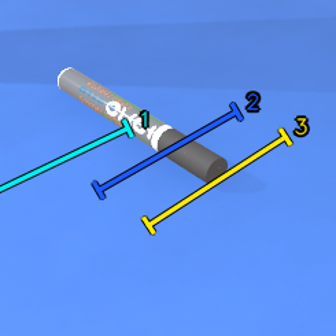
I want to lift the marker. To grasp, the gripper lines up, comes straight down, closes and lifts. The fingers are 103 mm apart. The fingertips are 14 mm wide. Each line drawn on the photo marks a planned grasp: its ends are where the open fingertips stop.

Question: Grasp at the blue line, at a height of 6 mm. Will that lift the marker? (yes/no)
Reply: yes
